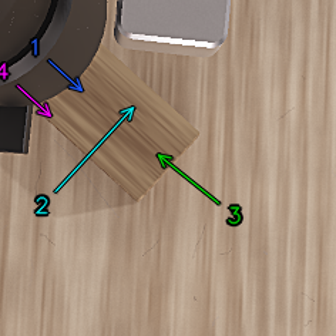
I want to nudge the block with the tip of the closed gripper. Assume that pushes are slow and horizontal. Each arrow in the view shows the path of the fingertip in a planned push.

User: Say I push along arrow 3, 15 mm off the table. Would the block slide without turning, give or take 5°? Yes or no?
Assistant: Yes
